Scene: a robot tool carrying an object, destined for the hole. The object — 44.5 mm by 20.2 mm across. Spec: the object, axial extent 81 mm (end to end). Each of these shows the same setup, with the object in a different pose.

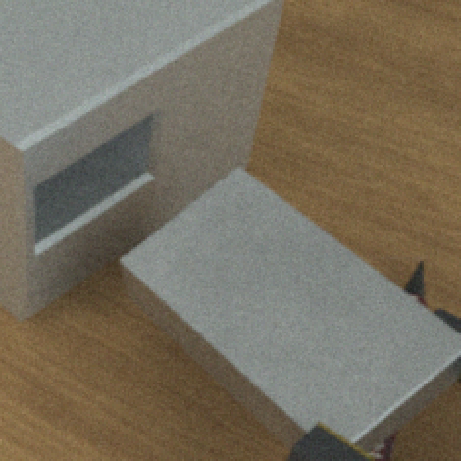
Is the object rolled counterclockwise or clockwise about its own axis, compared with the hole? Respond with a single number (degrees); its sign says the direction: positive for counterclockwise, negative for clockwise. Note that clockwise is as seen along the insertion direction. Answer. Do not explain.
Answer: 14.6
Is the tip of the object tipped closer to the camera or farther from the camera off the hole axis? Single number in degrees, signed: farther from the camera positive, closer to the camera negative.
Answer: 3.0
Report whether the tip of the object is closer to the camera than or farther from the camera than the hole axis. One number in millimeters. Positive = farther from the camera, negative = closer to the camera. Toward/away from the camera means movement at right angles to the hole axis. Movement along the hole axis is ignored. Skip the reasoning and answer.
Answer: 7
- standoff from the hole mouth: 29 mm

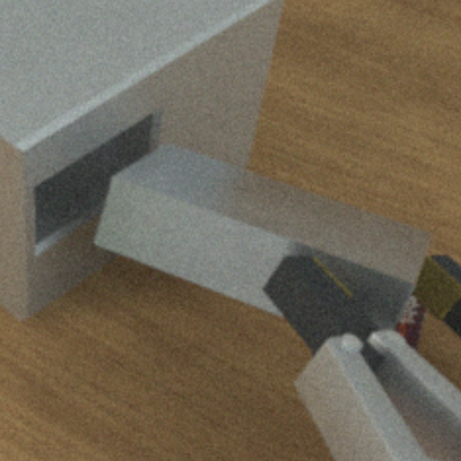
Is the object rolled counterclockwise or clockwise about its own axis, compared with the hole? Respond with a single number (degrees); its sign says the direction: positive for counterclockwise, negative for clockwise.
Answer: -25.0
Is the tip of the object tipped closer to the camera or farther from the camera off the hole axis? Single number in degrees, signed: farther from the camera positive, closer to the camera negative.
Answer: -14.1
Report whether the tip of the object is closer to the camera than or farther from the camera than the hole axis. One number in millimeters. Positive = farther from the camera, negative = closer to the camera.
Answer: -3
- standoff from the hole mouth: 13 mm

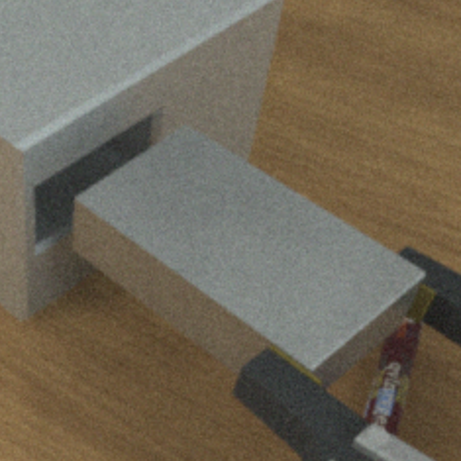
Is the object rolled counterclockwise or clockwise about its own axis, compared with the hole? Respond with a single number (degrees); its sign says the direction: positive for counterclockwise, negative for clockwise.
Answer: 0.7
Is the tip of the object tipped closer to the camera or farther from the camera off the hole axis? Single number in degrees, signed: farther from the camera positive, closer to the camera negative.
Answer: 0.2
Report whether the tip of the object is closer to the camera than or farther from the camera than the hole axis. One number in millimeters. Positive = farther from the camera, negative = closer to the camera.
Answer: -4
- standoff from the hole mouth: 12 mm

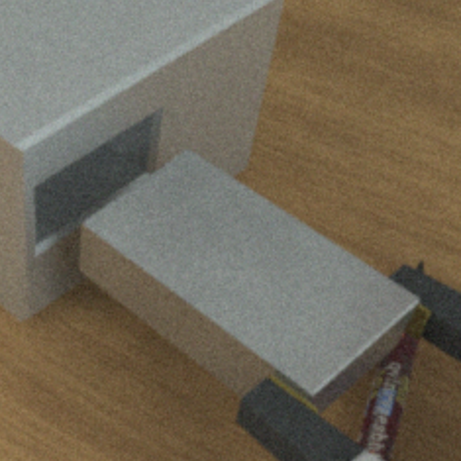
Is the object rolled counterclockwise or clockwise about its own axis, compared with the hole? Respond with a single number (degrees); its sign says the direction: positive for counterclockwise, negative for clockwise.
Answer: 0.7
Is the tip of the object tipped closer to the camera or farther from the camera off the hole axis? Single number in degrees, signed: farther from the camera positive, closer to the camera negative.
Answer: -1.5
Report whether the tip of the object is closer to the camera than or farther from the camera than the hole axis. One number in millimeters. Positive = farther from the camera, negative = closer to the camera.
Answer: 5
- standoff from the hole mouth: 12 mm

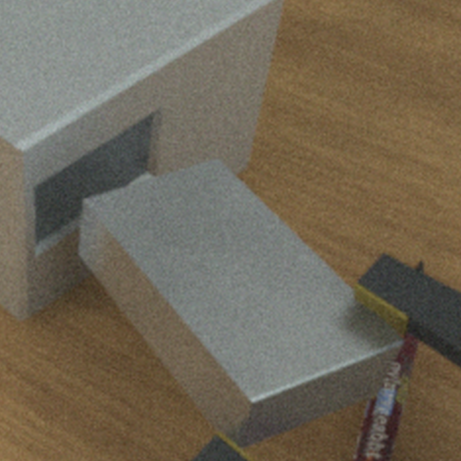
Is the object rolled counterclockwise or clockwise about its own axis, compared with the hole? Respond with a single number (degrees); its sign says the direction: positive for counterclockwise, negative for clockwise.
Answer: -4.5
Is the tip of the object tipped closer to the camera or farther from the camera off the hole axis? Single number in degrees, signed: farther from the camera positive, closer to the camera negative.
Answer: 11.9
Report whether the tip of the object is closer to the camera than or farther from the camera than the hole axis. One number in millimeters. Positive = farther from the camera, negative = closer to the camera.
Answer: 1
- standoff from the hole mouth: 18 mm

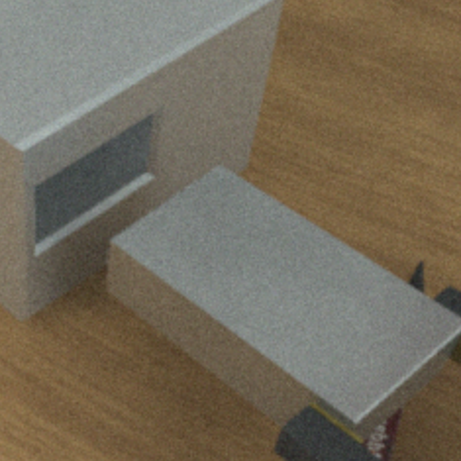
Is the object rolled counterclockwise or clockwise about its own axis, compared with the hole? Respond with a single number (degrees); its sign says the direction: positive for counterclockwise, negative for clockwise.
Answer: 0.0
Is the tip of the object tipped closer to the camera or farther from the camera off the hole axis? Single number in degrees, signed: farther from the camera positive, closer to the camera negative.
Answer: 0.0
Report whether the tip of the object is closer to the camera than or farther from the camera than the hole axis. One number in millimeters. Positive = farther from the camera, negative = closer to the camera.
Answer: 0
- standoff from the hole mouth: 26 mm

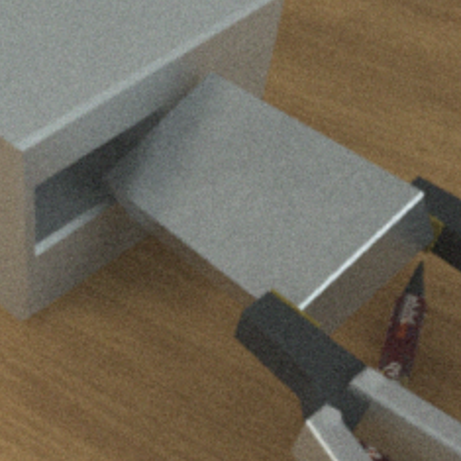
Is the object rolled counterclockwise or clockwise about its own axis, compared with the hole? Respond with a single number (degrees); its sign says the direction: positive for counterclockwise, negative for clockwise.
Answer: 26.0
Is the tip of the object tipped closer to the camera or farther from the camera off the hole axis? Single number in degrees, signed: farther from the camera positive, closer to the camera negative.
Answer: 13.6
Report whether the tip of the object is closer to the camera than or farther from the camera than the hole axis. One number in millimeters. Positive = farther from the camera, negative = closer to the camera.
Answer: 15
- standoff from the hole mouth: 4 mm

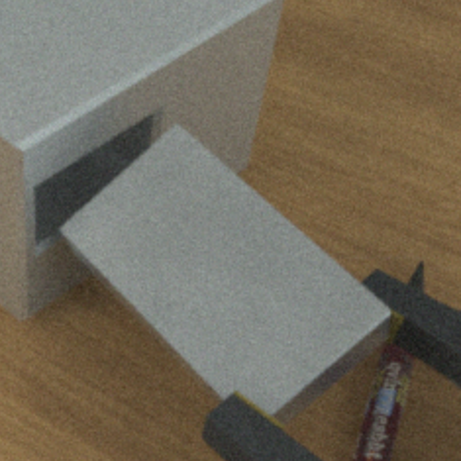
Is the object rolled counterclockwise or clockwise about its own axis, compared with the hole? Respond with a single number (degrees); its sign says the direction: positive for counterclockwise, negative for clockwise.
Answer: 24.9
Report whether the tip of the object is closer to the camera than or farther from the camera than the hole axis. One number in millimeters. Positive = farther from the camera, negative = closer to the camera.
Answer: -2
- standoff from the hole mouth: 10 mm
